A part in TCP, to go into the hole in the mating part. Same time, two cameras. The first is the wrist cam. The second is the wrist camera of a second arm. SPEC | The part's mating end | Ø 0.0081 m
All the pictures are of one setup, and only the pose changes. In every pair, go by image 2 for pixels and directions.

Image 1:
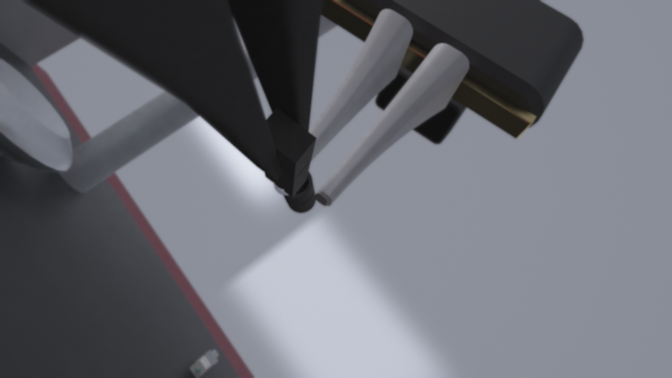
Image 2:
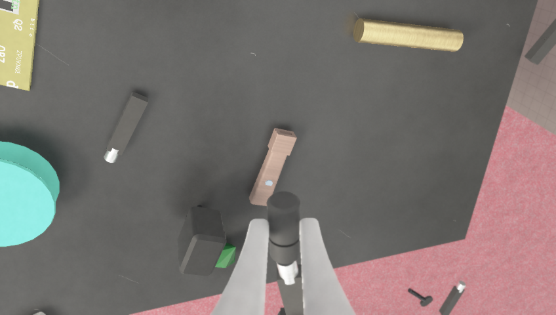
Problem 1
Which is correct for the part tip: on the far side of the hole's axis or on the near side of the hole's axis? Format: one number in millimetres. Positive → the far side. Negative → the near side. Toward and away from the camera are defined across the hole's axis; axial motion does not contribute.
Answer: 3.8
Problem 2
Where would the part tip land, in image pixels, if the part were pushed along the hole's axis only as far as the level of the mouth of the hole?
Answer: (285, 244)
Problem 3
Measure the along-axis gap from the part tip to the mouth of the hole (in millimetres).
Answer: 8.5 mm

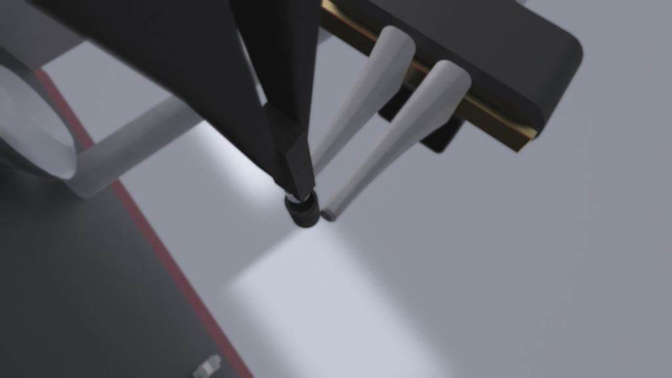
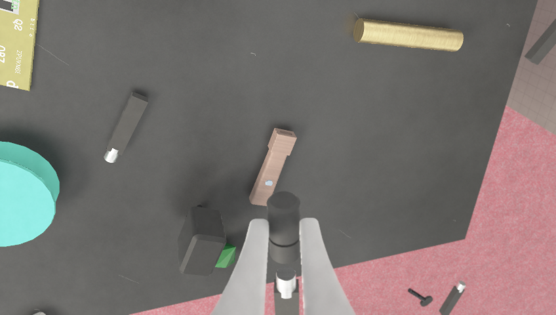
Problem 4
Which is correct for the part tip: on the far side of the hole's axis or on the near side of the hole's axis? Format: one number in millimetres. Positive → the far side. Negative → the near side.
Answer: 0.0
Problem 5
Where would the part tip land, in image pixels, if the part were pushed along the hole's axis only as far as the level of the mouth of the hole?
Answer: (285, 251)
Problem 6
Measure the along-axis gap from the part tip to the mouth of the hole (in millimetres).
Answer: 12.6 mm
